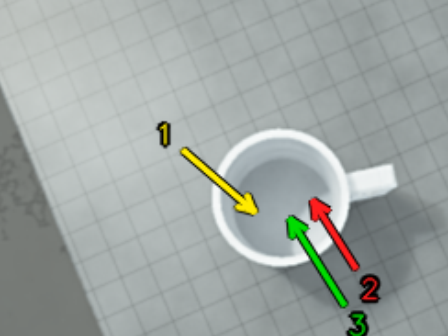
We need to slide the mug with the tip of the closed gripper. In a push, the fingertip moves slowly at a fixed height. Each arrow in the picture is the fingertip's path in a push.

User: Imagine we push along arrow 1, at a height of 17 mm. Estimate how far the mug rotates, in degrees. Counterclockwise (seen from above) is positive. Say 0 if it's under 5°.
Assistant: 16
